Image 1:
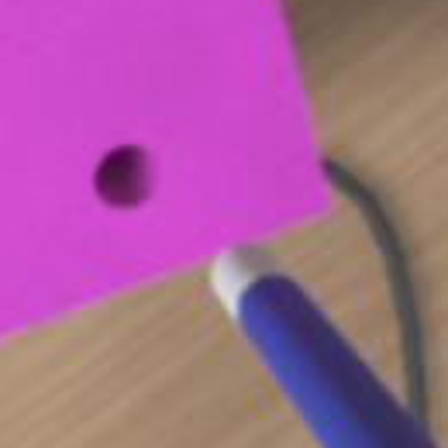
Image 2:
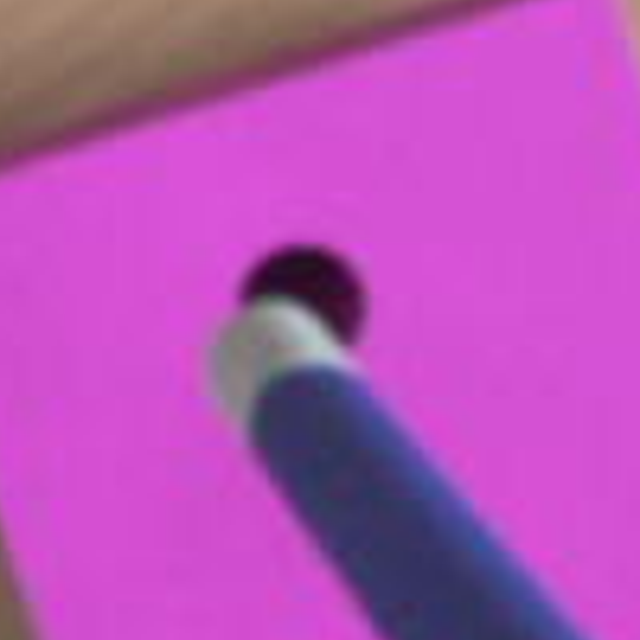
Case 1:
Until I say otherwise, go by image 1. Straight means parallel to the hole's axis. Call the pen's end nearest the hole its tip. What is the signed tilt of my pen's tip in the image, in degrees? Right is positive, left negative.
9°
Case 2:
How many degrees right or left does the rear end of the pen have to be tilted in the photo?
9° right.
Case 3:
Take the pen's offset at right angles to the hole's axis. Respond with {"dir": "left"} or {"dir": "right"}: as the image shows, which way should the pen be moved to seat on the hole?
{"dir": "left"}
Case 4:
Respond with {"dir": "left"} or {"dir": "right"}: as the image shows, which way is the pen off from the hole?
{"dir": "right"}
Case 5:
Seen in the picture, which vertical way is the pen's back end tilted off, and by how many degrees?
Up, 8°
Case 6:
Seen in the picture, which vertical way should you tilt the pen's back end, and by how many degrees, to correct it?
Down, 8°
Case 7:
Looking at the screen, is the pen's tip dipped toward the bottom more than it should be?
Yes
